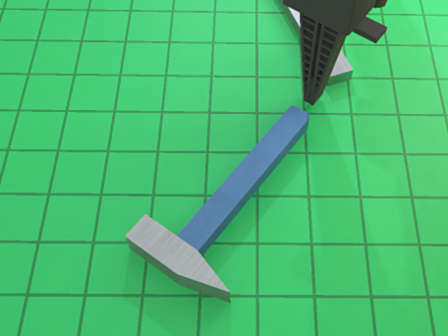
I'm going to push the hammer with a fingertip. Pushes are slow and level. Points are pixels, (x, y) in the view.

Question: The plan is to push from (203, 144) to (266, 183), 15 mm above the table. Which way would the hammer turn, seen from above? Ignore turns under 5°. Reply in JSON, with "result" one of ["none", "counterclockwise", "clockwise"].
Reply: {"result": "clockwise"}
